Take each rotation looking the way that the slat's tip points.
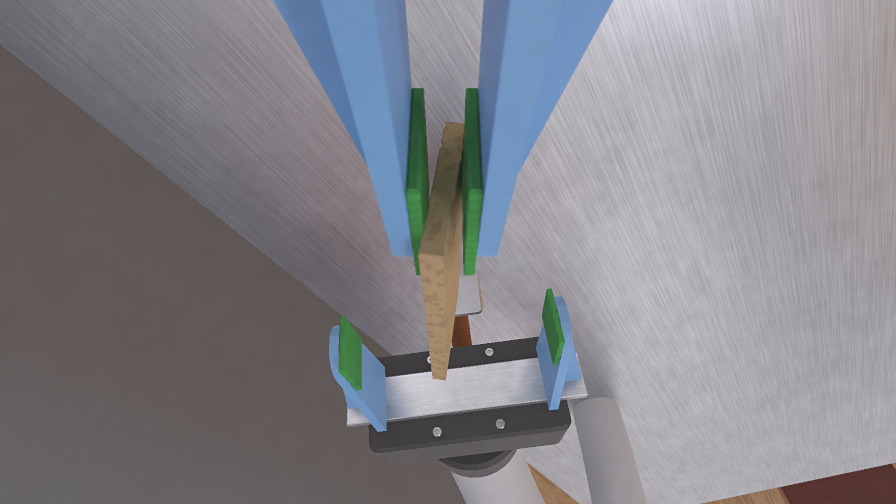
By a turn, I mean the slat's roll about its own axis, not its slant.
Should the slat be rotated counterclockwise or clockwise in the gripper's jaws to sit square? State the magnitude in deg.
counterclockwise, 8°
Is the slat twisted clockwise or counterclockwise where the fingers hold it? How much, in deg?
clockwise, 8°
